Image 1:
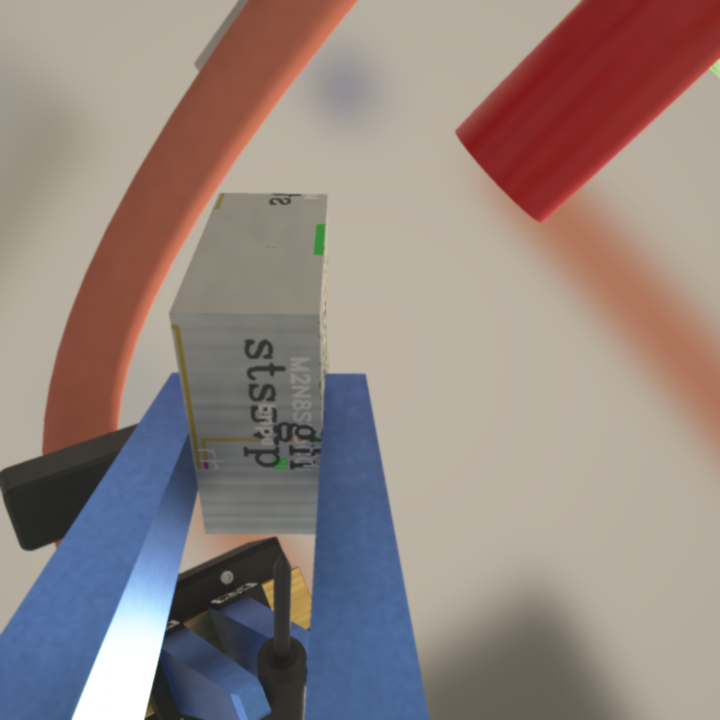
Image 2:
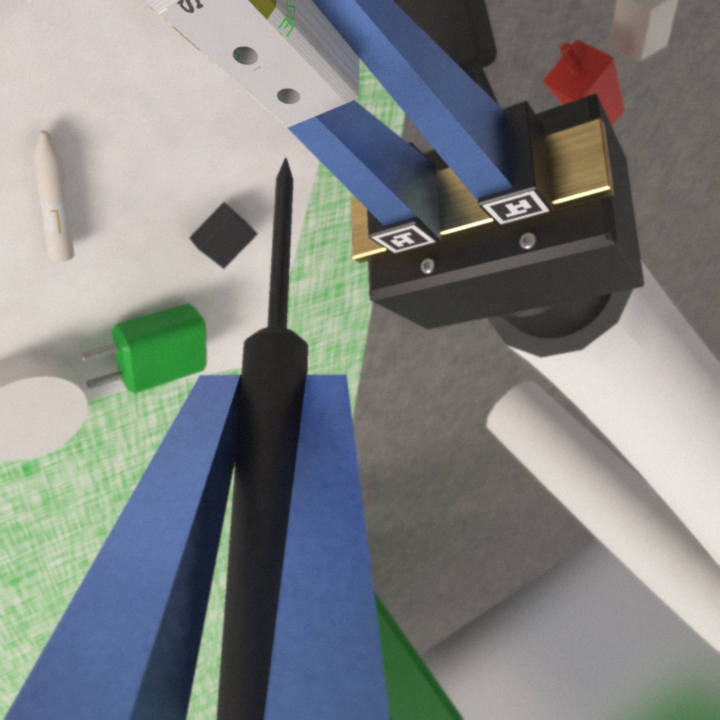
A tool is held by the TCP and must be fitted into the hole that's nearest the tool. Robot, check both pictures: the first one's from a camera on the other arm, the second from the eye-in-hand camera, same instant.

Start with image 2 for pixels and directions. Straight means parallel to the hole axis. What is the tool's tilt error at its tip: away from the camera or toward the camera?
The tip is off by 5.6° away from the camera.
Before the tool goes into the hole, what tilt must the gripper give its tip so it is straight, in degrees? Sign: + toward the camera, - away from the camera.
+5.6°
